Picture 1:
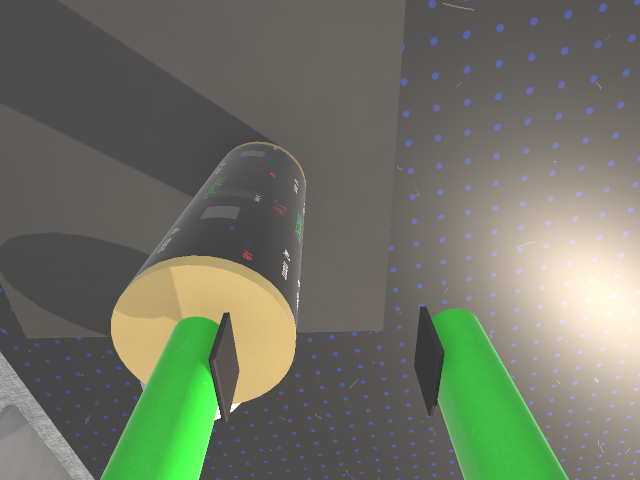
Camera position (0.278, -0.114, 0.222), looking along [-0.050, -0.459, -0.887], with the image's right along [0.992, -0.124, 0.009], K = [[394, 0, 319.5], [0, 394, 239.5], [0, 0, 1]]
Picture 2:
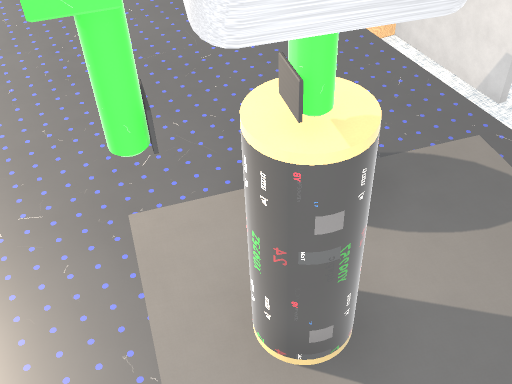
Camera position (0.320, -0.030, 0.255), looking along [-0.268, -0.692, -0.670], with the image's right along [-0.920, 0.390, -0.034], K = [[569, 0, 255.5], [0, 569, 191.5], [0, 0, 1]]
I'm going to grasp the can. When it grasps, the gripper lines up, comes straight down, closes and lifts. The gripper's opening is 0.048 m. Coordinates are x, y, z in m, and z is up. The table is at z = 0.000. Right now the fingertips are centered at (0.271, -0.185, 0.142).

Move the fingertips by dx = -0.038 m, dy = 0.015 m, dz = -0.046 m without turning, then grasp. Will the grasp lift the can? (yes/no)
no

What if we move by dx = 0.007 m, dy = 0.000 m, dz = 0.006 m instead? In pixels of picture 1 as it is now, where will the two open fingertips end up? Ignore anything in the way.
(258, 357) and (451, 351)

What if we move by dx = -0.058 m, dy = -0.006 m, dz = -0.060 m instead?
(127, 267) and (243, 263)

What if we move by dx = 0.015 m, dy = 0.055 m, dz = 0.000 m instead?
(244, 122) and (487, 114)

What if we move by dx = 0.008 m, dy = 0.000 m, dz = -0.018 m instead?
(271, 298) and (430, 294)

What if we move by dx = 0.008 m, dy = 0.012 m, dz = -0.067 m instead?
(278, 201) and (398, 197)

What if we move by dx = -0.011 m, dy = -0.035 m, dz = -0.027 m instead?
(240, 365) and (371, 361)

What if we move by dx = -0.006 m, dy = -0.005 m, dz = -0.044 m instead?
(242, 272) and (372, 268)
